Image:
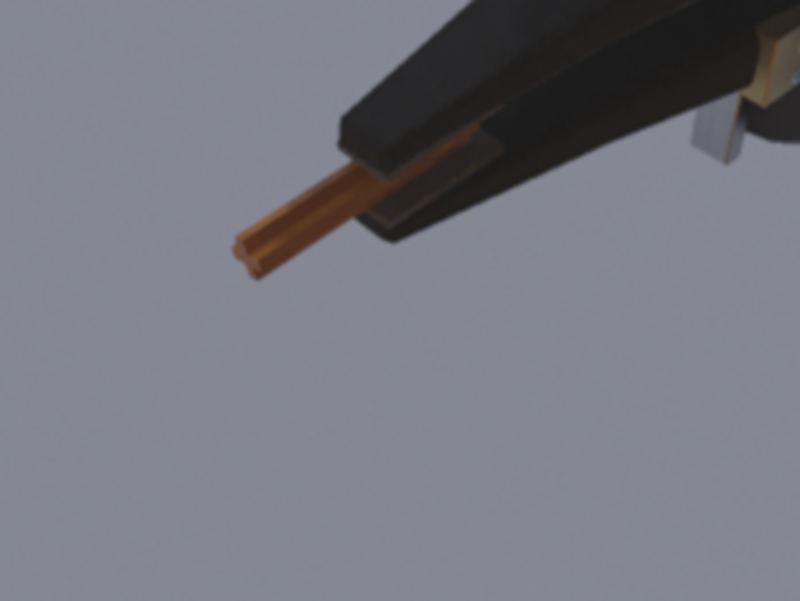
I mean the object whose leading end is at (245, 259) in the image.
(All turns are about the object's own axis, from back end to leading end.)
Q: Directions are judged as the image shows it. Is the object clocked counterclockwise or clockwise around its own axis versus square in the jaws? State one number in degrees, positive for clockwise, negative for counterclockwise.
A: -17
